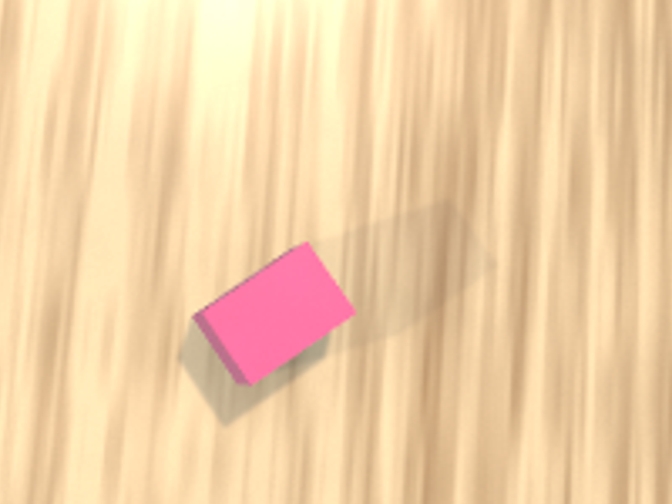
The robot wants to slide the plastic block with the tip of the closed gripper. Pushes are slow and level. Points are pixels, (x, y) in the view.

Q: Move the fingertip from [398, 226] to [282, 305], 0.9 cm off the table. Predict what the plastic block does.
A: It slides along with almost no turn.
